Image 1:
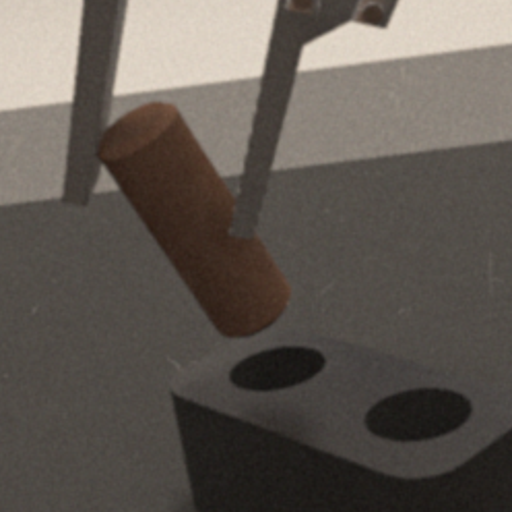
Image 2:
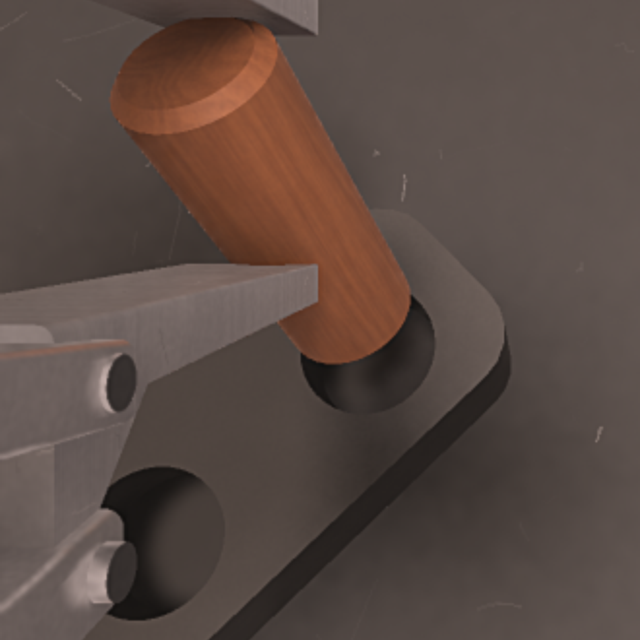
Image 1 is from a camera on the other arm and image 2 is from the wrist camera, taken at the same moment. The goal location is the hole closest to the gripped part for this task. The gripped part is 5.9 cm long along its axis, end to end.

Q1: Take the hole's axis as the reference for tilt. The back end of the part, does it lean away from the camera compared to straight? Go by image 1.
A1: No
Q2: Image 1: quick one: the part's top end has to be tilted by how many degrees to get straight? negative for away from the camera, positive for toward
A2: -9°
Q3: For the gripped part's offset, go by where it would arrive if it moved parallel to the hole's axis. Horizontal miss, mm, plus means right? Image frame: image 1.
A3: -2 mm
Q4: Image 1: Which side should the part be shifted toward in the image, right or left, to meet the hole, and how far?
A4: Right, 2 mm
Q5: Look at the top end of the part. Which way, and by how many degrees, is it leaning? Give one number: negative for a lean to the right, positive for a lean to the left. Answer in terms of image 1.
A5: +20°
